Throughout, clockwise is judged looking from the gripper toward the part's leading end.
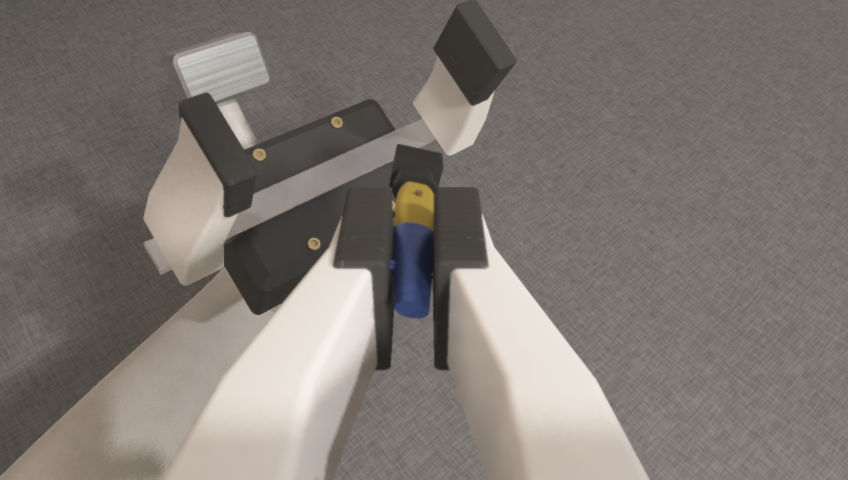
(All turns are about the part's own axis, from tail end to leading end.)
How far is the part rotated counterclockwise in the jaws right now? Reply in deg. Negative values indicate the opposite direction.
-13
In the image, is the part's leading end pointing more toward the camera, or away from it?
Away
